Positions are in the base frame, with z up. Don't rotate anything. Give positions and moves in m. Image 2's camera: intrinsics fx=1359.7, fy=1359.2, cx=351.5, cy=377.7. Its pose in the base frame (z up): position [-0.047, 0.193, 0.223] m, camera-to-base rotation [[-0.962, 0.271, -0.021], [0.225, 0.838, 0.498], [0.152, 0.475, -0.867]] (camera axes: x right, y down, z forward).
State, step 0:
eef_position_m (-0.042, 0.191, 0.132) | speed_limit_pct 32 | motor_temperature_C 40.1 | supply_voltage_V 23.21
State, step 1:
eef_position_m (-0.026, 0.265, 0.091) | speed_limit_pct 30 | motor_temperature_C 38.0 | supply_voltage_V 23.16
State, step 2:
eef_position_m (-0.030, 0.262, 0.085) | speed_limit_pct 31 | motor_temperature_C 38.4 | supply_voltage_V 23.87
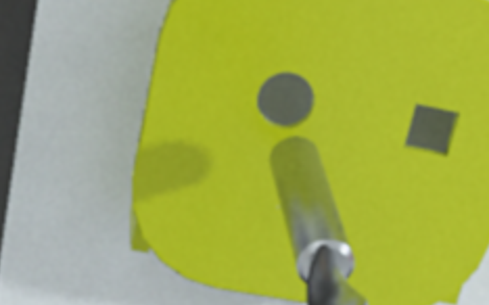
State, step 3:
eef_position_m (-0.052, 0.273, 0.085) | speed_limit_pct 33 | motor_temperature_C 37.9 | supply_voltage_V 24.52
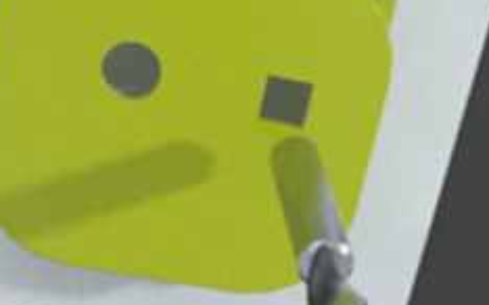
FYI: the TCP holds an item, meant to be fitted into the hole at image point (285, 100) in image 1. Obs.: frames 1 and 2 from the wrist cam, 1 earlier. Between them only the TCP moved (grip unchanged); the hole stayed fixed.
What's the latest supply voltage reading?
24.52 V

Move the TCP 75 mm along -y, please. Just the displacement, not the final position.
(0.000, -0.075, 0.000)

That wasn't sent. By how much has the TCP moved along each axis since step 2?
(-0.022, 0.011, 0.000)
